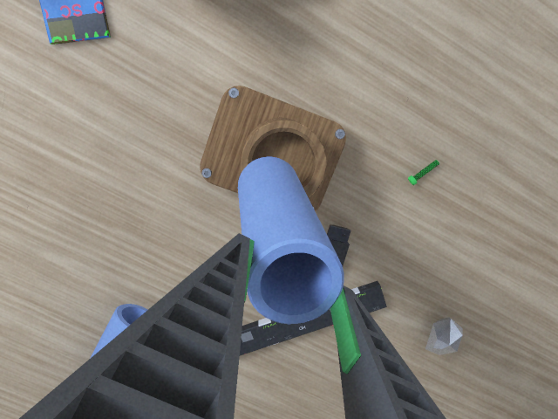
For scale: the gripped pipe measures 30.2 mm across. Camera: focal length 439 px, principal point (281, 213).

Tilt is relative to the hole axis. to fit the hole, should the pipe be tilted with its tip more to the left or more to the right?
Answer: right
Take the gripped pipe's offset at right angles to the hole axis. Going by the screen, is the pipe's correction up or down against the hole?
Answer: The correction is up on the screen.
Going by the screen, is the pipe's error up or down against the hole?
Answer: The error is down on the screen.
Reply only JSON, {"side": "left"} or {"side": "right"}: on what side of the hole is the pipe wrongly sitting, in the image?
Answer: {"side": "left"}
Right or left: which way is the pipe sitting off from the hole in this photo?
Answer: left
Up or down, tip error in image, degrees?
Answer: Up 8°
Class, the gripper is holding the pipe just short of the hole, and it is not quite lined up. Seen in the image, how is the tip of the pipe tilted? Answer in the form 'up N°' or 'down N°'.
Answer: up 8°
